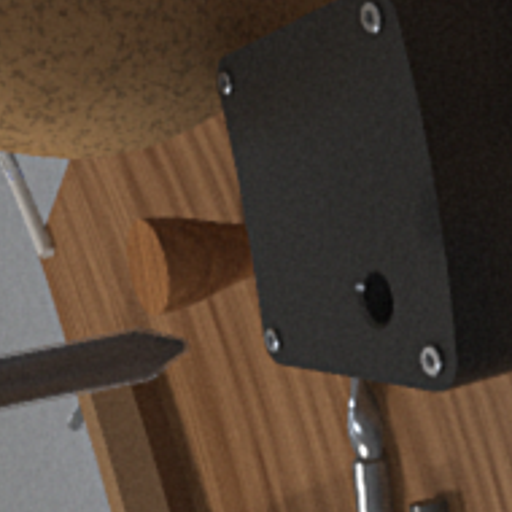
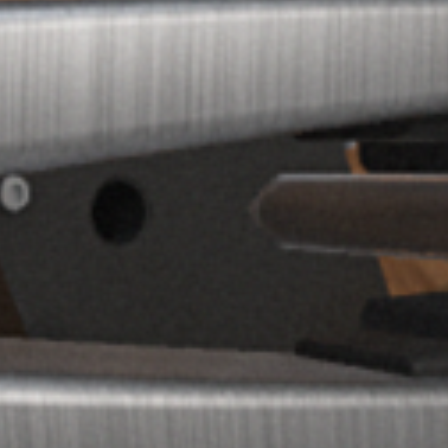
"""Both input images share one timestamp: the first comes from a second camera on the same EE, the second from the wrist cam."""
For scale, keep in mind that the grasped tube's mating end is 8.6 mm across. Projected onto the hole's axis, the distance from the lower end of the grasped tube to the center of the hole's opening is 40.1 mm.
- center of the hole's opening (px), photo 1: (374, 298)
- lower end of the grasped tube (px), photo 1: (186, 344)
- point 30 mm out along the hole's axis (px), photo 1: (238, 326)
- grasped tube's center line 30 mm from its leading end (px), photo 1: (16, 379)
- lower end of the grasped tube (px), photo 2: (255, 210)
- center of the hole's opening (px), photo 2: (121, 213)
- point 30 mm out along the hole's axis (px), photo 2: (216, 218)
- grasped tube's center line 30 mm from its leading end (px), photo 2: (402, 215)
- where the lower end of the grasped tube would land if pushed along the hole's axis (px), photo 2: (121, 204)
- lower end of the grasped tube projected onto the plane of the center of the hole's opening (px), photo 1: (373, 305)
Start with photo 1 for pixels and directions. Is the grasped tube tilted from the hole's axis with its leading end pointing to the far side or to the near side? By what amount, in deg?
0.0°
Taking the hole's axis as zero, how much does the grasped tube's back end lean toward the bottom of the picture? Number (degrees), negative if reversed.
0.0
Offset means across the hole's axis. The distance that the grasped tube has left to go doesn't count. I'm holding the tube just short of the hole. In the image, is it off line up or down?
down
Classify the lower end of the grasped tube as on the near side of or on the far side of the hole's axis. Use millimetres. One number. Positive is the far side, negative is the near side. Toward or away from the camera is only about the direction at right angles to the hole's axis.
0.7
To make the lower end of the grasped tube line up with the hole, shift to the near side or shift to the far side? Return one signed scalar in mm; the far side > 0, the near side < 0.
-0.7
